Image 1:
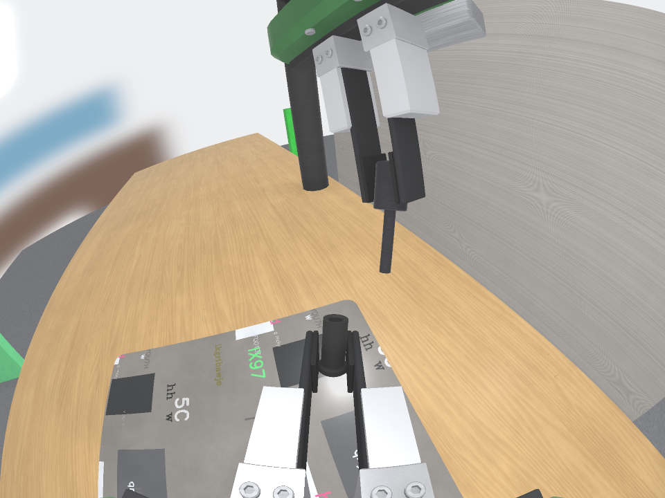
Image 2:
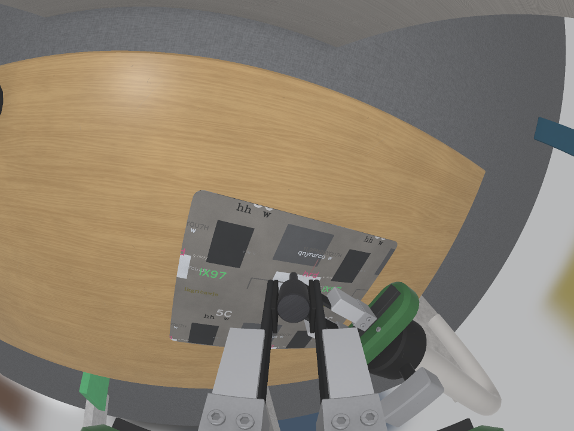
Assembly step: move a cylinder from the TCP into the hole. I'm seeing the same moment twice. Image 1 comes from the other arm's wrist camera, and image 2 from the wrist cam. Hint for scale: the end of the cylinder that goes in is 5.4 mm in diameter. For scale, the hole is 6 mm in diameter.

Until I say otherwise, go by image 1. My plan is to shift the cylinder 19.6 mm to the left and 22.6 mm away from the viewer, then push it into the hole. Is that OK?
Not yet. That move goes the wrong way. Shift the cylinder 19.6 mm to the left and 22.6 mm toward the viewer. Then push it straight in.
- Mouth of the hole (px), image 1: (335, 318)
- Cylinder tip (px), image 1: (384, 272)
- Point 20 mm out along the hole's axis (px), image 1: (338, 270)
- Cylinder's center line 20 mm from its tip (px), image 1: (388, 229)
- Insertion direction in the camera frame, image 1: [-0.06, 0.99, 0.13]
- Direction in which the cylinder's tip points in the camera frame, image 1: [-0.06, 0.99, 0.13]
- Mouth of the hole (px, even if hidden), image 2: (296, 305)
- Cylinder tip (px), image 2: (293, 275)
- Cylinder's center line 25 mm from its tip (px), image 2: (293, 289)
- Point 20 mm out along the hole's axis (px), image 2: (296, 317)
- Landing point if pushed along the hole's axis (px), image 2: (293, 268)
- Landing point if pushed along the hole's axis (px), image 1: (381, 304)
